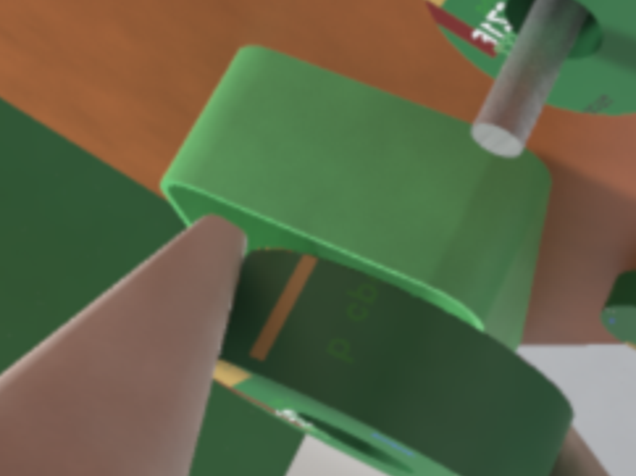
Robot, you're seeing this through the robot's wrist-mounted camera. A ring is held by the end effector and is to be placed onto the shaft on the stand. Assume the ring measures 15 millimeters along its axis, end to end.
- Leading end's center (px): (405, 341)
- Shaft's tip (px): (496, 140)
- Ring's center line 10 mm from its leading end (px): (371, 410)
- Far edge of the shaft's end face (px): (490, 151)
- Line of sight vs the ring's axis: 78 deg
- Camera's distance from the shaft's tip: 14.4 cm
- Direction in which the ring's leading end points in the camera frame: [0.45, -0.87, 0.23]
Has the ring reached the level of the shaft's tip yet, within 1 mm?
No
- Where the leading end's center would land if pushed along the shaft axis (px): (520, 105)
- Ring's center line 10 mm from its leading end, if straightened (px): (371, 410)
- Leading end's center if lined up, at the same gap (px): (389, 356)
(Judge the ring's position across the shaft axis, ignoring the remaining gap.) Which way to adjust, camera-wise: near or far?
Far.
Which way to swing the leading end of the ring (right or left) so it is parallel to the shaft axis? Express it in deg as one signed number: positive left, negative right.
0
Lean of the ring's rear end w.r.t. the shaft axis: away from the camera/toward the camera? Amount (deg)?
1 deg away
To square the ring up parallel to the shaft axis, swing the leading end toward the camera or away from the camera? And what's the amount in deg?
1 deg away
